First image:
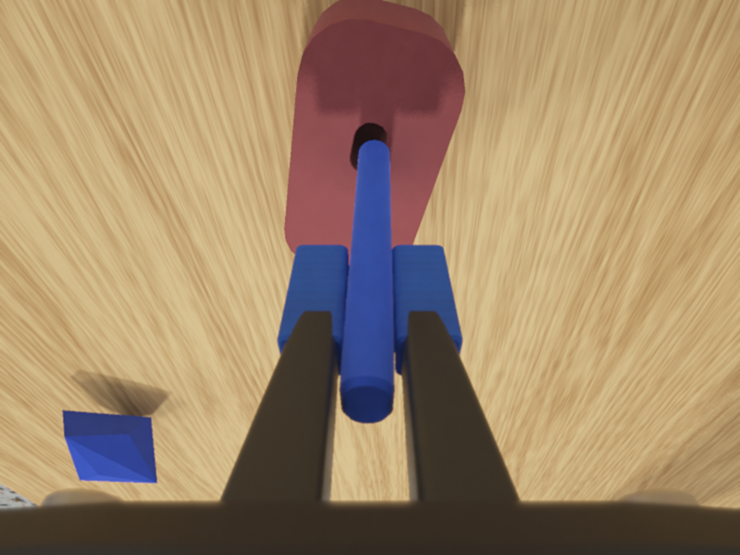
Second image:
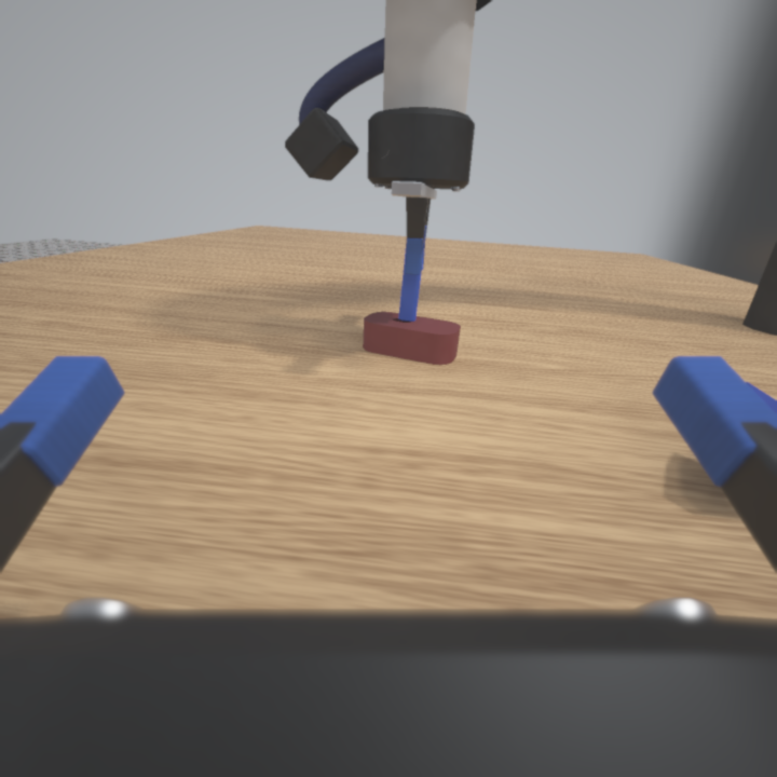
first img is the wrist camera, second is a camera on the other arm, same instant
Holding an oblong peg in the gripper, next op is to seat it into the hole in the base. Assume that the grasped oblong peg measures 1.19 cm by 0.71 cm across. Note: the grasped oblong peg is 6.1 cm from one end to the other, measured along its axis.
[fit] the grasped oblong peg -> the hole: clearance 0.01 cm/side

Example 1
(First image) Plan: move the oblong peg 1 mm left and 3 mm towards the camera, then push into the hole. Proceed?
No. Twist the oblong peg 12° clockwise, as seen from its rear end. Then make that move, and slide it straight in.
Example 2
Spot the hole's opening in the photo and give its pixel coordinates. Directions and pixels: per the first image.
x=368, y=149
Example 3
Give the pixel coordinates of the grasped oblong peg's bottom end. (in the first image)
x=374, y=162
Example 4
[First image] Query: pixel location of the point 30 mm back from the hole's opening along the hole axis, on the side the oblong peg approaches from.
x=367, y=229
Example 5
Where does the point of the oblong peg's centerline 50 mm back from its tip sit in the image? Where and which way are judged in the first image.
x=368, y=337
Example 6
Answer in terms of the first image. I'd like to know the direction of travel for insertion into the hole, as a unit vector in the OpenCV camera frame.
[0.01, -0.69, 0.72]
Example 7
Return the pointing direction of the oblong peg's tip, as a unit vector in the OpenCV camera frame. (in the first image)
[0.02, -0.71, 0.70]
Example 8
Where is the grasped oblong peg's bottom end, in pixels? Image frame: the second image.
x=406, y=320
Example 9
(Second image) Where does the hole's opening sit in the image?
x=402, y=320
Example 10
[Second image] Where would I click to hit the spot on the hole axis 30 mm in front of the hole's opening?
x=405, y=275
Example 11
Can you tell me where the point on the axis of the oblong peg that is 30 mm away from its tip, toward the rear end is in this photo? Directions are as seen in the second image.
x=411, y=275
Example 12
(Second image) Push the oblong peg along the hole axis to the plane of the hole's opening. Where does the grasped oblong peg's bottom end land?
x=406, y=320
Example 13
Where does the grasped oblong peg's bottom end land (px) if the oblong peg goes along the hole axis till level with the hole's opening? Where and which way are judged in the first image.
x=374, y=161
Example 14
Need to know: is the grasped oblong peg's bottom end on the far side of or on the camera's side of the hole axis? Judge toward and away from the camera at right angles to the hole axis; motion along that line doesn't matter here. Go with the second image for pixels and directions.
Far side
